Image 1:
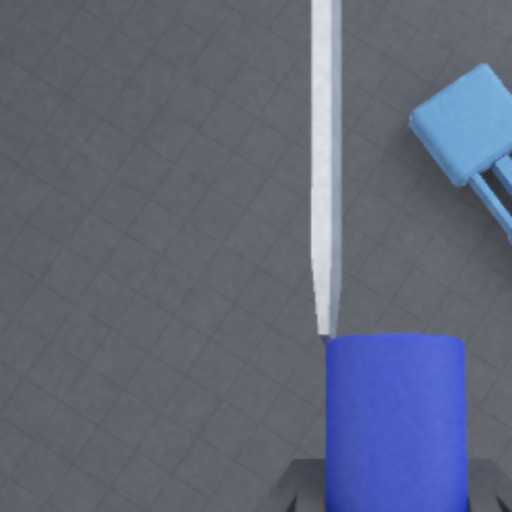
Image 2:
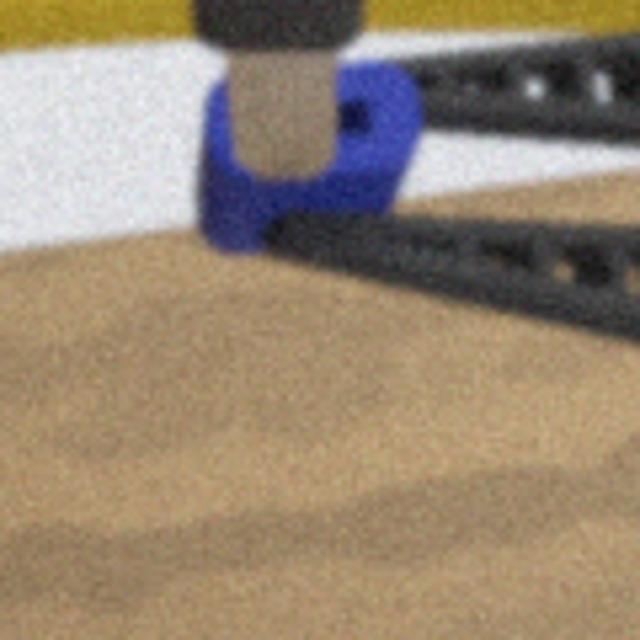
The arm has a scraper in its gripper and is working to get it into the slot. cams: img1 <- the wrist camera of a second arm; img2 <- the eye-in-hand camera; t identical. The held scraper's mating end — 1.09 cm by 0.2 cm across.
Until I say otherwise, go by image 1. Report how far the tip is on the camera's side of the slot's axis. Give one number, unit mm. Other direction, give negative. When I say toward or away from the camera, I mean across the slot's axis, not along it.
-3.7

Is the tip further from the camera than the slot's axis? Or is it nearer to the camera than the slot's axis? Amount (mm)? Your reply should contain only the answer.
Further, 3.7 mm

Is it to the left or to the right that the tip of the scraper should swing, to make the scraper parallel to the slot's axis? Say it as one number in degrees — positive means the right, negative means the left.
0

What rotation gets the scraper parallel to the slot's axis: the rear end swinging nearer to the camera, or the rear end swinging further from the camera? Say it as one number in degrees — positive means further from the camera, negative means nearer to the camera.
-6

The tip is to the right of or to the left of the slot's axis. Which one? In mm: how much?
Left, 6.6 mm
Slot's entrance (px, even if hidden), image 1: (389, 349)
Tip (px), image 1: (326, 340)
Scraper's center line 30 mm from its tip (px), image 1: (327, 85)
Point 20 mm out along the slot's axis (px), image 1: (387, 164)
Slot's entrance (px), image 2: (314, 120)
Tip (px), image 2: (287, 173)
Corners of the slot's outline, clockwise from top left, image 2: (255, 105), (369, 98), (373, 134), (258, 141)
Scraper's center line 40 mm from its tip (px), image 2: (280, 43)
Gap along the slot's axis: 1.5 mm
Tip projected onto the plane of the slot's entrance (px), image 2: (286, 178)
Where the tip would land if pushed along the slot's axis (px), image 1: (326, 353)

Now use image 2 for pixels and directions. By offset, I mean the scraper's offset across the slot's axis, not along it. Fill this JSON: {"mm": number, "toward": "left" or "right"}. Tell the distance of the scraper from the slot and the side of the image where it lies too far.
{"mm": 1.4, "toward": "left"}

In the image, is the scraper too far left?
Yes
